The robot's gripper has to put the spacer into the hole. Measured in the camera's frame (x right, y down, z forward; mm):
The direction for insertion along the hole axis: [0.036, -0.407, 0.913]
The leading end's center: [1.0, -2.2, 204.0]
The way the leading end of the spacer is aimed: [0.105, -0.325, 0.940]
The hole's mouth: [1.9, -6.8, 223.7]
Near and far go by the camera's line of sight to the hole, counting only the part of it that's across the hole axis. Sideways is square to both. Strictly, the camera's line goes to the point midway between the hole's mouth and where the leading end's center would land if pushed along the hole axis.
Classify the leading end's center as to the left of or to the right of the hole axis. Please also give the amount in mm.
0 mm
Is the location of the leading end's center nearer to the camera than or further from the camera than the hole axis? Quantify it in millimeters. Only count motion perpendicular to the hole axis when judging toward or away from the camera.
nearer, 4 mm
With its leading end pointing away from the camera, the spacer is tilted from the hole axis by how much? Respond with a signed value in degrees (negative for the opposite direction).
4.6
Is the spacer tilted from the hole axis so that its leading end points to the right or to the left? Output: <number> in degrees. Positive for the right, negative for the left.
4.3
